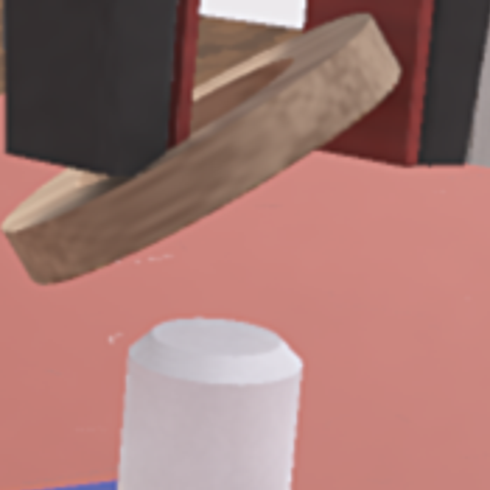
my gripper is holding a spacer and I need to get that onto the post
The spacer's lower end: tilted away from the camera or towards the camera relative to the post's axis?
towards
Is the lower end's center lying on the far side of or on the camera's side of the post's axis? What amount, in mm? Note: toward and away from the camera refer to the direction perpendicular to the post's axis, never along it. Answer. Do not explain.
far side, 7.0 mm
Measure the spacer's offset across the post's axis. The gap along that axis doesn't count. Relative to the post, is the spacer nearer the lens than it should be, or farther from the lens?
Farther
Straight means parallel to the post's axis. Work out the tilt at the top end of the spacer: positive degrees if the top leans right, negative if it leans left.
-34°
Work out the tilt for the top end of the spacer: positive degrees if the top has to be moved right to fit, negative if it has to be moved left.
+34°
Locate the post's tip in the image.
(216, 337)
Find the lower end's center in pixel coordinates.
(215, 177)
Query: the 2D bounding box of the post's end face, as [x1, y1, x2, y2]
[152, 318, 281, 356]
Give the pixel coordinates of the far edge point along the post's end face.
(218, 319)
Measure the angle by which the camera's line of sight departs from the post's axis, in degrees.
74 degrees
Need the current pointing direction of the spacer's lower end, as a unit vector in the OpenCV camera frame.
[0.51, 0.84, 0.18]
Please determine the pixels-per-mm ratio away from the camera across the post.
3.4
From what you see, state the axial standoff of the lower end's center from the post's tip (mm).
11.7 mm
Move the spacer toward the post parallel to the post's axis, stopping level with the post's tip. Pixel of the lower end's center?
(203, 312)
